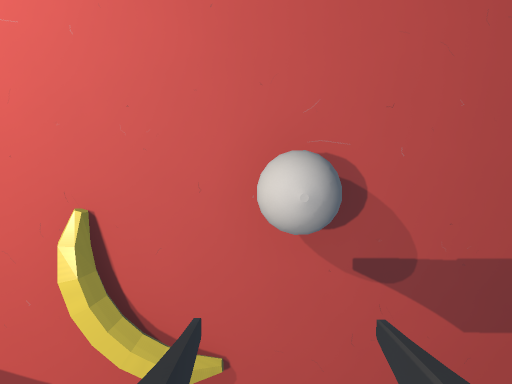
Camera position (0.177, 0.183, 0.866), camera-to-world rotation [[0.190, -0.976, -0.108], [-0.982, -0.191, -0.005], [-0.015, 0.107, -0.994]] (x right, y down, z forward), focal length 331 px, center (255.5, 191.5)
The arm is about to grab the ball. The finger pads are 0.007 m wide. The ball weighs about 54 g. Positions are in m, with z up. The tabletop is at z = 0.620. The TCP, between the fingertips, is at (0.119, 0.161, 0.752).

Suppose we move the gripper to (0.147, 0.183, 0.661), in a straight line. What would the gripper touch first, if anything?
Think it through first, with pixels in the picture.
Path of the gripper's tip: (288, 326) to (250, 204)
Height above the table: 0.132 m to 0.041 m
After 0.084 m, a finger hits the ball at (307, 209).
Answer: The ball

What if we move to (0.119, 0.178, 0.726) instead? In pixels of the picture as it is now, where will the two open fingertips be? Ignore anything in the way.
(174, 288) and (317, 289)

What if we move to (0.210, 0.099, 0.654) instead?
(351, 130) and (452, 130)

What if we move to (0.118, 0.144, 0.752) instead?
(246, 338) and (421, 340)

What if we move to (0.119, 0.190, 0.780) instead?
(81, 357) and (308, 359)

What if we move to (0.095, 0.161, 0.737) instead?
(197, 362) and (350, 364)

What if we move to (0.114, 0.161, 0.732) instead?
(207, 313) and (356, 314)

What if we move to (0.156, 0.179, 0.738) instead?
(179, 212) and (341, 212)
